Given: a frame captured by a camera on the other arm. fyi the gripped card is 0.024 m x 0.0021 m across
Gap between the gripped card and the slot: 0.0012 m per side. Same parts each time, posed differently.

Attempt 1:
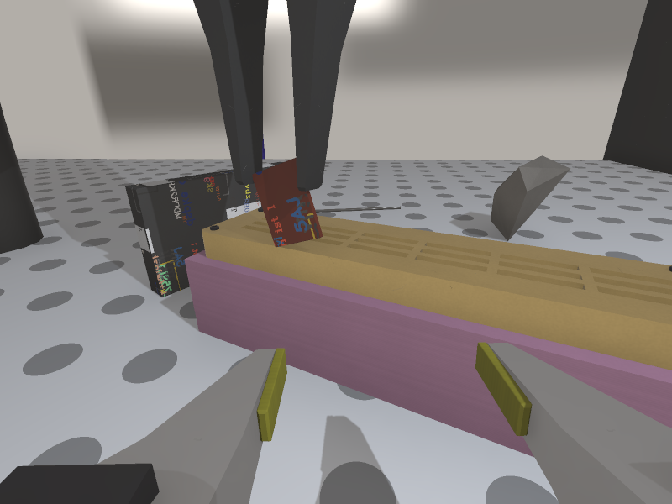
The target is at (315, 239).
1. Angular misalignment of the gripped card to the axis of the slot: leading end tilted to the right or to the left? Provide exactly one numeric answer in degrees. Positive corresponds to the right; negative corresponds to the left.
+14
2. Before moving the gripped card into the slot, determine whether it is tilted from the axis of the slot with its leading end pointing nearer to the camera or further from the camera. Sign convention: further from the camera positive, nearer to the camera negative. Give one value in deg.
-14
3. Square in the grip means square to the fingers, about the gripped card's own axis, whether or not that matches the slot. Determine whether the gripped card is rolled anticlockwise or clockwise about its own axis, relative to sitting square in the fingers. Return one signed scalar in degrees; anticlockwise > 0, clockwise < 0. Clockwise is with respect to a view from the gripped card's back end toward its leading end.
-2
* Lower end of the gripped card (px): (298, 242)
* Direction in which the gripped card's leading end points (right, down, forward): [0.28, 0.94, 0.17]

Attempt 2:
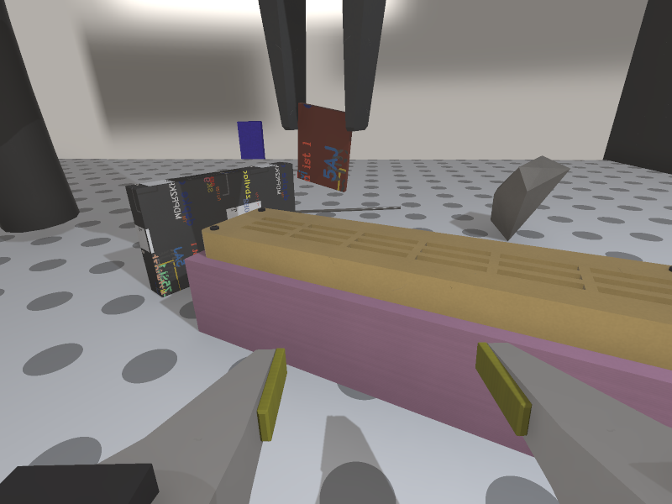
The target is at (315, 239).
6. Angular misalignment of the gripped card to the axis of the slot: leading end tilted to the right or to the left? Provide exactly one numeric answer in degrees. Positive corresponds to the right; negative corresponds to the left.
-4
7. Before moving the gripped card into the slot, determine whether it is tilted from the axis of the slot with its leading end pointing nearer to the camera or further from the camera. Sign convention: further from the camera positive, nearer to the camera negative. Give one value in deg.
+13
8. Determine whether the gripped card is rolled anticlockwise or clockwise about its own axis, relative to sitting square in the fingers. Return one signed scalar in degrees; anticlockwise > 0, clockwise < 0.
-2
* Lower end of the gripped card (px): (321, 184)
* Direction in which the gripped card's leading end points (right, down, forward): [-0.07, 0.81, 0.58]

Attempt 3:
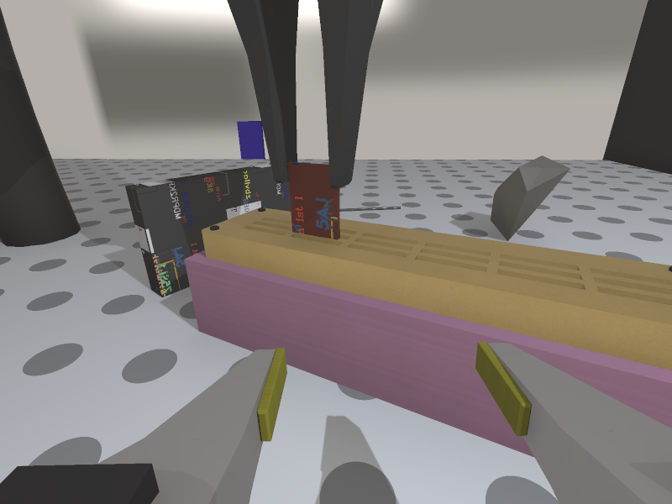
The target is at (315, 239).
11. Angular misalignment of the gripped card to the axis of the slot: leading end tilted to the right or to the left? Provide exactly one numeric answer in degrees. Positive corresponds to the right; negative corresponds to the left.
0
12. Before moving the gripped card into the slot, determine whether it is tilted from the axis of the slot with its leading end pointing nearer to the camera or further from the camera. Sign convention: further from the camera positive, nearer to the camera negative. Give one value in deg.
0
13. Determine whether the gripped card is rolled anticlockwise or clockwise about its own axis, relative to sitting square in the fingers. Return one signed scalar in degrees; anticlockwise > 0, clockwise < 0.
0
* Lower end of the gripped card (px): (315, 235)
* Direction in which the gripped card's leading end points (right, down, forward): [0.01, 0.92, 0.39]

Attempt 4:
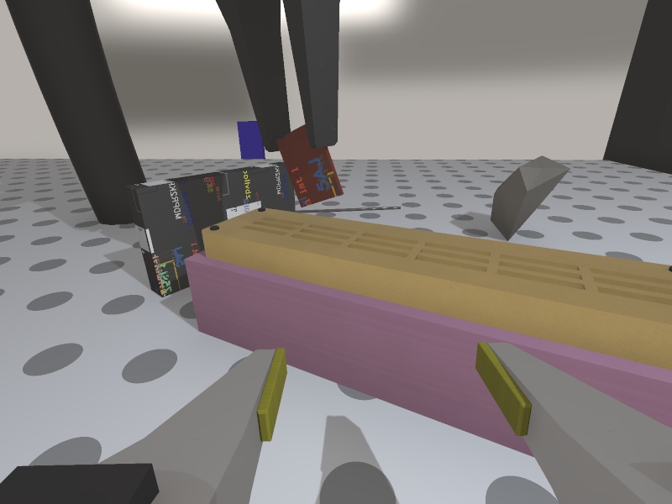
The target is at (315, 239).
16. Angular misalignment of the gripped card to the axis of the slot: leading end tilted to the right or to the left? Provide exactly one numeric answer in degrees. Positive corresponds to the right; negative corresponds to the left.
+18
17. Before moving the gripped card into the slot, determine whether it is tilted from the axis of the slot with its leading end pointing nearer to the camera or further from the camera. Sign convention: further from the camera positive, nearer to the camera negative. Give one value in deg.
-12
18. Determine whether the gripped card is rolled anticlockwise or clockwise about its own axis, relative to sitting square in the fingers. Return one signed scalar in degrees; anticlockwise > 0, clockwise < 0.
+8
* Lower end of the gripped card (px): (321, 201)
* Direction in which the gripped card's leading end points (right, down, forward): [0.34, 0.92, 0.20]

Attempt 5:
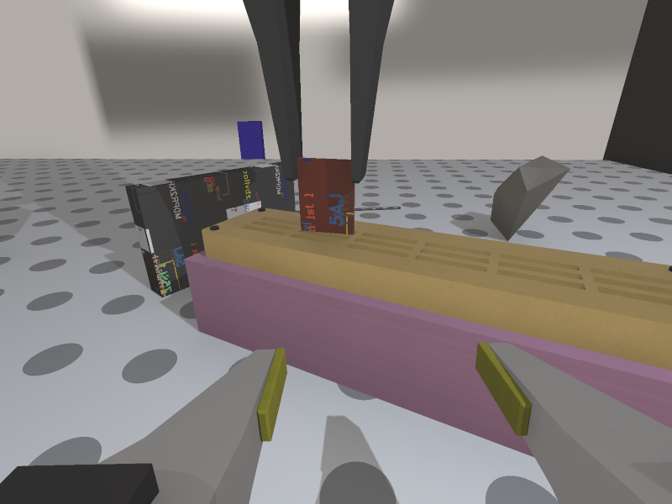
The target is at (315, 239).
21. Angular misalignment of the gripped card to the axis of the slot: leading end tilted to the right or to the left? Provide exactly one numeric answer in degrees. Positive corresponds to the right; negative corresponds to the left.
0
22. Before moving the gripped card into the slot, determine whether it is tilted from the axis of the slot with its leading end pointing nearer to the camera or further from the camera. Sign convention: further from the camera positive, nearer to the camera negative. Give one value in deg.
+4
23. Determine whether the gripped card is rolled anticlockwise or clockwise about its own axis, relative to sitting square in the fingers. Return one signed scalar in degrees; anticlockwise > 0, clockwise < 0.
0
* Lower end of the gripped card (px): (327, 231)
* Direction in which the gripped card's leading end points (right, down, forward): [0.01, 0.89, 0.45]
